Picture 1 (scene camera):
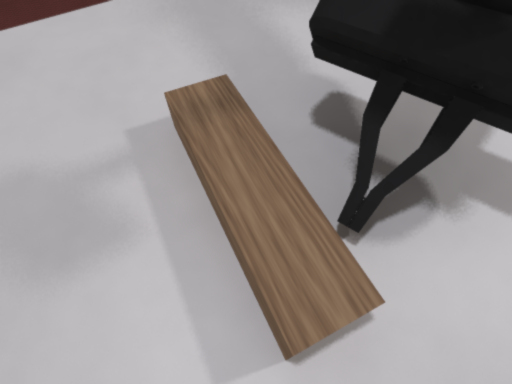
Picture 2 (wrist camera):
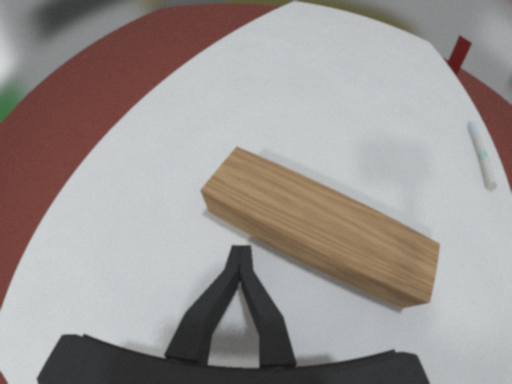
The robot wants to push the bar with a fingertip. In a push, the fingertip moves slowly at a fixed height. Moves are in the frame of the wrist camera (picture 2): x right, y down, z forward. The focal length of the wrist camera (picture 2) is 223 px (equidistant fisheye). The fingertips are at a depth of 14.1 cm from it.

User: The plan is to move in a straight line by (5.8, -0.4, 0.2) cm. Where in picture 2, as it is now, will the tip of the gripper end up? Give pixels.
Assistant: (327, 246)

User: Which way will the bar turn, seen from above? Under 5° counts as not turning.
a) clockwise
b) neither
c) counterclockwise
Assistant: b

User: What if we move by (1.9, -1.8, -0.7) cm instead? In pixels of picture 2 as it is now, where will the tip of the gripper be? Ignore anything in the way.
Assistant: (272, 228)

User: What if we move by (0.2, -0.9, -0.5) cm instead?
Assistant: (244, 241)
